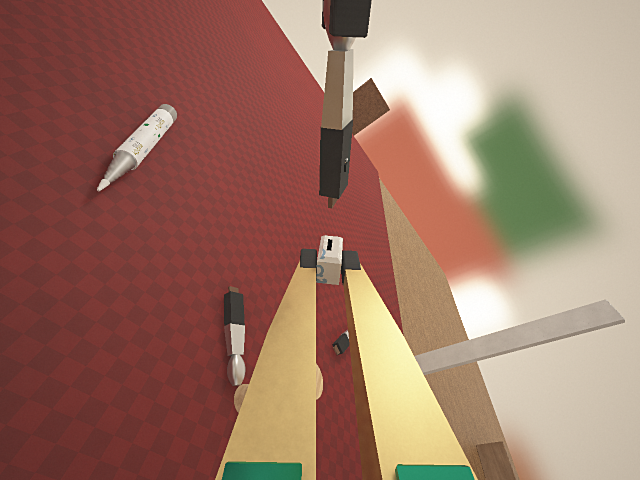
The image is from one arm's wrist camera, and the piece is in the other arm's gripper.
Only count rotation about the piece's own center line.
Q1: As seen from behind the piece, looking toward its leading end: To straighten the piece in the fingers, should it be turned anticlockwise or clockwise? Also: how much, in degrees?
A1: anticlockwise, 25°
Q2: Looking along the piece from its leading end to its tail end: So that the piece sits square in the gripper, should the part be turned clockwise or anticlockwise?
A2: clockwise
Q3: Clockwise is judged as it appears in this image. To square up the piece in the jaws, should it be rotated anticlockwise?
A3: yes
